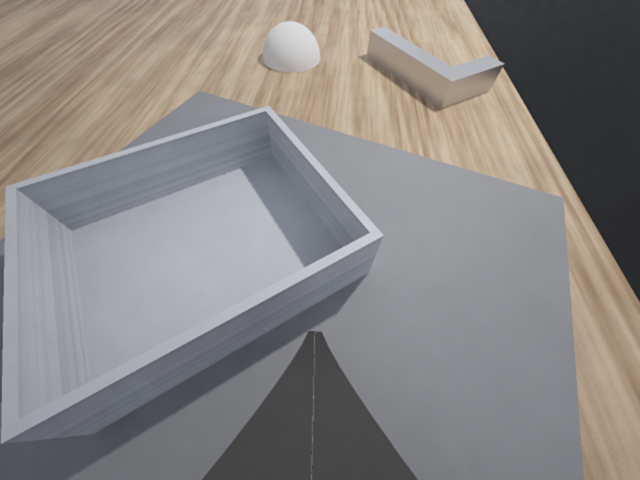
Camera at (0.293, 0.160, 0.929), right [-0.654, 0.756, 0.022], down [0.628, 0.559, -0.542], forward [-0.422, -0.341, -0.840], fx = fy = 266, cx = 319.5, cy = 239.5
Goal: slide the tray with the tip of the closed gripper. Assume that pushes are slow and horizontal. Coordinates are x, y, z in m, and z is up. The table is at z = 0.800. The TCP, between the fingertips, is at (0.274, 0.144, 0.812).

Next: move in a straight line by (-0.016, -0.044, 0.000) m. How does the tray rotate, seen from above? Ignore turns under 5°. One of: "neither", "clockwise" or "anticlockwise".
anticlockwise

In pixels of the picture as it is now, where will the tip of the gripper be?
(271, 254)

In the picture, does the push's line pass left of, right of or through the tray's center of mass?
Right of it

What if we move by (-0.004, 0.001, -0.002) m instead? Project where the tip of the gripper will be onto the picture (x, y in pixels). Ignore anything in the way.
(323, 334)

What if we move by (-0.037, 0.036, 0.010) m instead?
(442, 321)

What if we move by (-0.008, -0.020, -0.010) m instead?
(295, 304)
